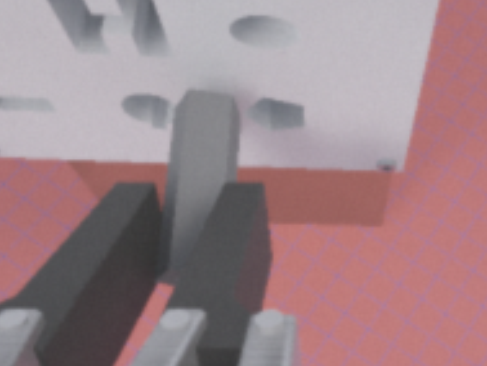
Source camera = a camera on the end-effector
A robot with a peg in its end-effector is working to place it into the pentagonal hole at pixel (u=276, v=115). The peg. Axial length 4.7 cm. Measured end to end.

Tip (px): [209, 107]
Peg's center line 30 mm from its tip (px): [198, 213]
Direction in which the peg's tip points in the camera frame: [-0.03, -0.93, 0.37]
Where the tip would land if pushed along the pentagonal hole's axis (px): [210, 93]

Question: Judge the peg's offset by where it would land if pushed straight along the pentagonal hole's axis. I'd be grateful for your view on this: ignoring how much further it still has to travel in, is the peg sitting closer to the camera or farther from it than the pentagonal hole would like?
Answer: closer

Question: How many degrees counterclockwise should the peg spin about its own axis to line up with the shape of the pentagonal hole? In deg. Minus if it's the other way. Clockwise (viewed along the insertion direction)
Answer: -5

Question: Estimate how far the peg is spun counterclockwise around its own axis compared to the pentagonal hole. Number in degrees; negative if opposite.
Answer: 5

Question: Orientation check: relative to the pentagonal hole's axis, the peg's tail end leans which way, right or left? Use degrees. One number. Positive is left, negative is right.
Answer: -1

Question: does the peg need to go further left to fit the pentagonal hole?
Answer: no

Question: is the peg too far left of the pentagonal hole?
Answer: yes
